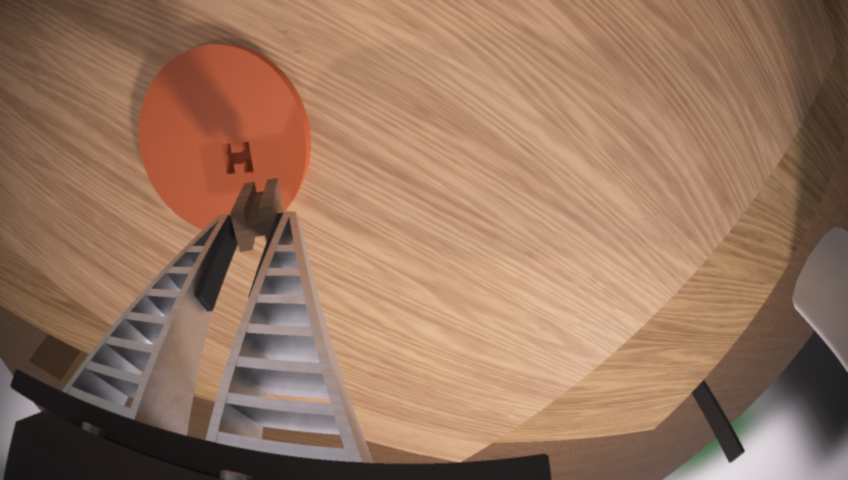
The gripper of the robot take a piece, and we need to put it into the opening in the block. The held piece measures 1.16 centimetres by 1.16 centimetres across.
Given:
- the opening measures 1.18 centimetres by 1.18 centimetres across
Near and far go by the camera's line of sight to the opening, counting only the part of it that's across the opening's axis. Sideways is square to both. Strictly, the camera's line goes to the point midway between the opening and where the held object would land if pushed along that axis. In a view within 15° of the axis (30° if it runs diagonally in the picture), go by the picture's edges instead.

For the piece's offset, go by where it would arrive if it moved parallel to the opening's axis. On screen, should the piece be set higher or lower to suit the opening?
higher
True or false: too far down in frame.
True
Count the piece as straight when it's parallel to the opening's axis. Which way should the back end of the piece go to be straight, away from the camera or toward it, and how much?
Away from the camera, 16 degrees.
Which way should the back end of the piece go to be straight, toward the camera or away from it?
Away from the camera, by 16°.
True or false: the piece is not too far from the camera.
True
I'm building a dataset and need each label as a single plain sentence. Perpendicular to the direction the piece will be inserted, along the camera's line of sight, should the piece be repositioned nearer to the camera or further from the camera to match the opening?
It should be repositioned further from the camera.
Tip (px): (263, 197)
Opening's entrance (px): (237, 158)
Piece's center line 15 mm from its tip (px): (259, 214)
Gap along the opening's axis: 15.0 mm
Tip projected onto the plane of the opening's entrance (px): (278, 180)
